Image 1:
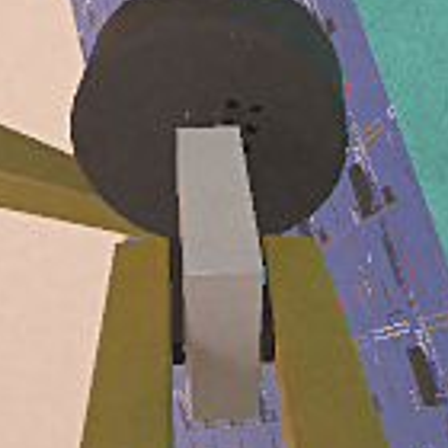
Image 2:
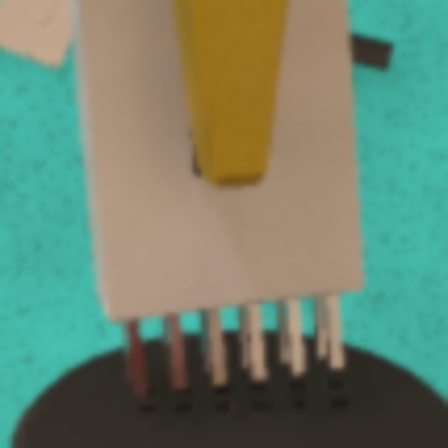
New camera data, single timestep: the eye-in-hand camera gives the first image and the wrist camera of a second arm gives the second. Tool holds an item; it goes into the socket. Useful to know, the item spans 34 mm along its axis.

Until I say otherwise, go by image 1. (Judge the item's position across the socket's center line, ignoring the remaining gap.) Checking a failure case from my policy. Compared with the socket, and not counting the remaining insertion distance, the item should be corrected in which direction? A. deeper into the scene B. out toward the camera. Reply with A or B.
A

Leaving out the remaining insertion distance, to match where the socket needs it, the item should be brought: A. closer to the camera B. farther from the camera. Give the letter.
B

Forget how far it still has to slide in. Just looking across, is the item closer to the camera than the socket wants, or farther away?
closer

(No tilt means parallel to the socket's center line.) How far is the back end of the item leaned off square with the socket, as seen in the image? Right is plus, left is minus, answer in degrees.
8°

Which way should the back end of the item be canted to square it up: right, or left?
It should be canted left.

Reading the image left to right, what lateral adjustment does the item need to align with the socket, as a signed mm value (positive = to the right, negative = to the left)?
+3.8 mm

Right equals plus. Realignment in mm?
3.8 mm

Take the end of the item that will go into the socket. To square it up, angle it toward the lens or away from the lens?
Toward the lens

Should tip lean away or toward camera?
toward

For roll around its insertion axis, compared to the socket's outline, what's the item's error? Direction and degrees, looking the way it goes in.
Counterclockwise 11°
